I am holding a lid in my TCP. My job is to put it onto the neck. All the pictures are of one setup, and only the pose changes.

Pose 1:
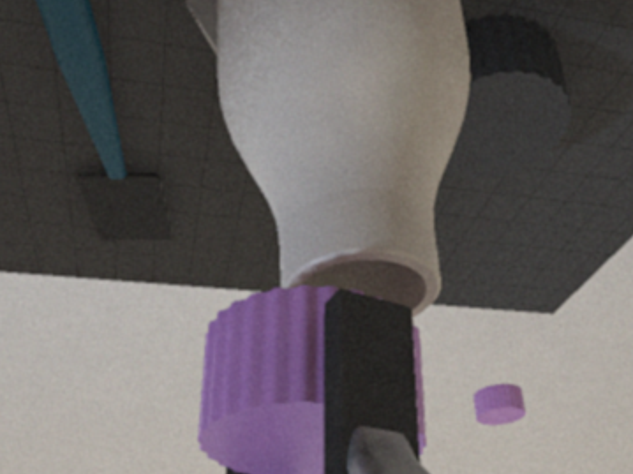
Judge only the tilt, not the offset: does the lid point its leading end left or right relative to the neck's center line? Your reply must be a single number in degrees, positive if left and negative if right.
-3

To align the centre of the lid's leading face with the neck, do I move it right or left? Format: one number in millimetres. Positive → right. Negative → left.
7.9

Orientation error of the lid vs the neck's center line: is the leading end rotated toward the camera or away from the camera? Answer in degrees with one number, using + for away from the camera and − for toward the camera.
1

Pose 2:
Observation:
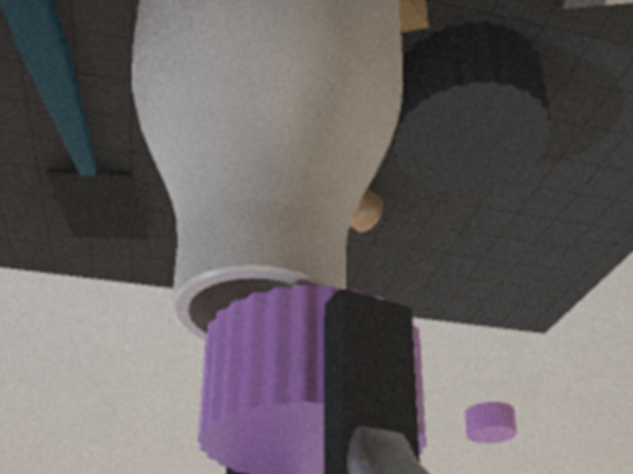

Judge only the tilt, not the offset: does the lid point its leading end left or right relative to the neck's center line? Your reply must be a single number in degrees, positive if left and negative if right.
0

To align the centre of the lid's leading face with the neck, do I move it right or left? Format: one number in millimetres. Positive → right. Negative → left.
-8.1

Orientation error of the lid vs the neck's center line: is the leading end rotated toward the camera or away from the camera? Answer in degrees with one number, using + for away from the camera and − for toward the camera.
1

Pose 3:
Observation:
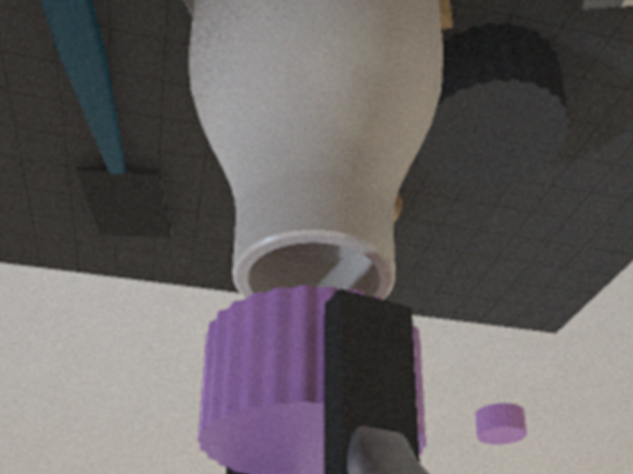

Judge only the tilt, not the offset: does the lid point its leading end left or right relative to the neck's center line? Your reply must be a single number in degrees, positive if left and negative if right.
0

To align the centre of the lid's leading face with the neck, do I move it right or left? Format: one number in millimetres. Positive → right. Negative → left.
0.0

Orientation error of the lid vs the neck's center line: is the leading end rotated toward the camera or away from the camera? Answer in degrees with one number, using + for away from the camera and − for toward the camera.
0

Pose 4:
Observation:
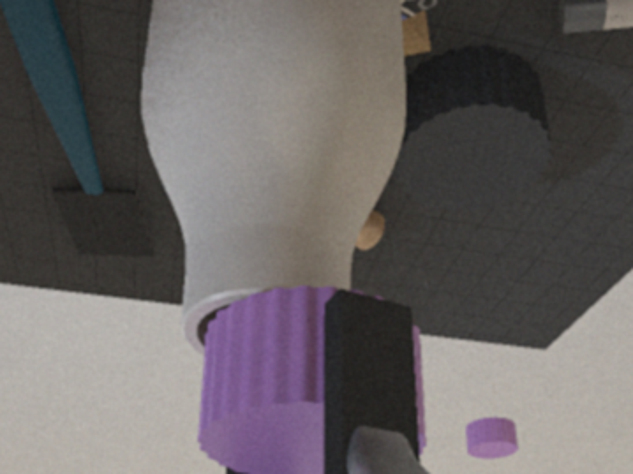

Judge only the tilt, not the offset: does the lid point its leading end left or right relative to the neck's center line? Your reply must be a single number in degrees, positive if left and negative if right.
0

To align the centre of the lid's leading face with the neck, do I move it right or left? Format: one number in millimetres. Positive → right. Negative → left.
-7.1

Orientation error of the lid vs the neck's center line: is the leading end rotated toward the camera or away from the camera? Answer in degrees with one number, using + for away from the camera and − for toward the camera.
0
